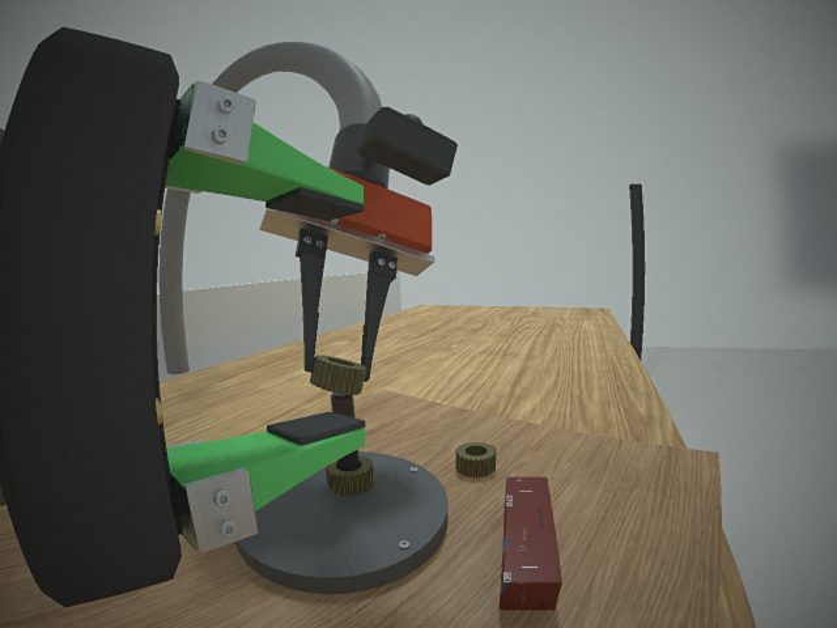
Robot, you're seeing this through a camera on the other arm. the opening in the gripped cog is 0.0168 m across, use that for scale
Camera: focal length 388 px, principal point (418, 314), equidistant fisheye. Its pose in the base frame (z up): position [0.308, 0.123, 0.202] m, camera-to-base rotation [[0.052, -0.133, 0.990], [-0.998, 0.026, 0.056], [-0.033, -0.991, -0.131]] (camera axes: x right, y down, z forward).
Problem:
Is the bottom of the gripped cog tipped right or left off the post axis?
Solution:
left
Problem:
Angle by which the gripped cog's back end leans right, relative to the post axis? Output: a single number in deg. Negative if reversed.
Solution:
17
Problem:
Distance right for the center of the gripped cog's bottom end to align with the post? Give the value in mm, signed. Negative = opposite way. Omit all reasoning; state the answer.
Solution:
3
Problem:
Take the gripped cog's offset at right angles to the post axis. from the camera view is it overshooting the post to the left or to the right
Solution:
to the left
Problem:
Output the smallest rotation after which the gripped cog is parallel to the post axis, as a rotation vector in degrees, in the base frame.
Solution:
[-15, -9, 0]
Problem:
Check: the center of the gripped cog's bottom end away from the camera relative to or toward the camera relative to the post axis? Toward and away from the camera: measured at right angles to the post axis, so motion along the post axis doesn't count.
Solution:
toward
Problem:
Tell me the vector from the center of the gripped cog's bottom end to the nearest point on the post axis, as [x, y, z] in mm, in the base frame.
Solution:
[8.4, -1.0, 0.0]
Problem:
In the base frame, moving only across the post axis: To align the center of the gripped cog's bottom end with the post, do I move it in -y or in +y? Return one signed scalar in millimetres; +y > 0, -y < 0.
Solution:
-1
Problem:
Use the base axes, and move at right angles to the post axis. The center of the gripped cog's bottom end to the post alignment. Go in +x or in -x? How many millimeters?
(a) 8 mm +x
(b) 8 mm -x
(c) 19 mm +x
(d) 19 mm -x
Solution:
a
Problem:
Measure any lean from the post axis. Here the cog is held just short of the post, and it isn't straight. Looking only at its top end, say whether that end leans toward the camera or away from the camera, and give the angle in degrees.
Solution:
Away from the camera, 5°
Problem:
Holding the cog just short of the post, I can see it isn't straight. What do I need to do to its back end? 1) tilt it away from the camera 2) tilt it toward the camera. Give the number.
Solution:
2
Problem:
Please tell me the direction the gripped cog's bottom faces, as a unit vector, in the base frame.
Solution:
[-0.16, 0.26, -0.95]
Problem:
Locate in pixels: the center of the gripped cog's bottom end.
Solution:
(335, 387)
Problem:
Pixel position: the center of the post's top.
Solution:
(341, 392)
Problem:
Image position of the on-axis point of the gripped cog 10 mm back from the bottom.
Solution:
(339, 370)
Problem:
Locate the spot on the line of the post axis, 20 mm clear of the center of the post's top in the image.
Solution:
(338, 360)
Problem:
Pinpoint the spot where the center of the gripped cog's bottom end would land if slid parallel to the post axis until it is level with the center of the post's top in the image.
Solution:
(336, 397)
